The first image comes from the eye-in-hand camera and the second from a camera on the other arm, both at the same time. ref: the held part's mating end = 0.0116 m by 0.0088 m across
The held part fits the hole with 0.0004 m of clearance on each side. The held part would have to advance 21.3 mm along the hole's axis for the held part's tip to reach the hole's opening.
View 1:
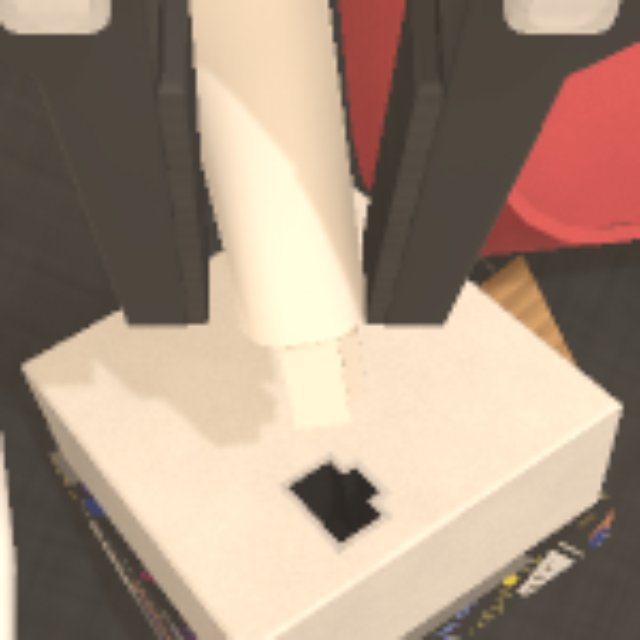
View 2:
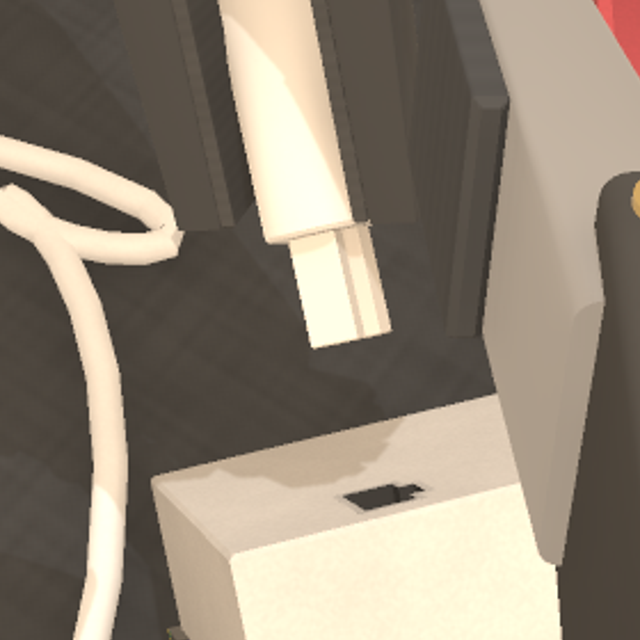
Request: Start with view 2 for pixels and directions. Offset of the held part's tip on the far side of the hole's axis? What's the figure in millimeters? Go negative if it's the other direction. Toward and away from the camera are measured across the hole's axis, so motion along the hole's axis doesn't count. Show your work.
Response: View 2: tip at (348, 341), hole at (378, 497)
View 1: tip at (321, 394), hole at (334, 501)
Let g be the gap along the axis, d the offset away from view 2's camera, and s the offset to the right in view 2
s ≈ 0.4 mm
In view 2 it looks 21.1 mm out along the axis: 0.98 g + 0.21 d = 21.1
In view 1 it looks 13.3 mm out along the axis: 0.57 g + 0.79 d + 0.25 s = 13.3
Solving: g = 21.2 mm, d = 1.4 mm
Answer: +1.4
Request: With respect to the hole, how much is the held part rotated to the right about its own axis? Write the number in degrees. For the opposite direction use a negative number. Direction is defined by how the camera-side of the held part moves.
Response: -32
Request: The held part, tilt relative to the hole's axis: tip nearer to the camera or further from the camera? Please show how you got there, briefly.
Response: If it were straight, the held part would be seen about 82° from end-on
It's seen about 90° from end-on
Its rear end leans 90 - 82 = 8° further from the camera, so its tip points nearer to the camera
Answer: nearer
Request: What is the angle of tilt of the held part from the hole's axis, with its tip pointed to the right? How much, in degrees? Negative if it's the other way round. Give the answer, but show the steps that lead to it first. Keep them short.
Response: Tip at (348, 341)
30 mm back along its center line: (300, 126)
If it were straight, that would be at (302, 124)
The difference has a component of 2.5 px to the left
At about 7.34 px/mm, that's 2.5 / 7.34 = 0.3 mm
Its rear end leans asin(0.3 / 30) = 1° that way, so its tip points to the right
Answer: +1
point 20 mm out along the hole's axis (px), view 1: (323, 410)
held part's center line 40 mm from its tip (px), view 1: (263, 85)
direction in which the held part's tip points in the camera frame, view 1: [0.18, 0.62, 0.76]
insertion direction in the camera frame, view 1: [0.13, 0.53, 0.84]
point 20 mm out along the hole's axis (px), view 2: (348, 352)
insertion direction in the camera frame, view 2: [0.21, 0.98, 0.01]
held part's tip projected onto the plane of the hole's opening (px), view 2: (380, 494)
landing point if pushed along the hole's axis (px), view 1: (332, 492)
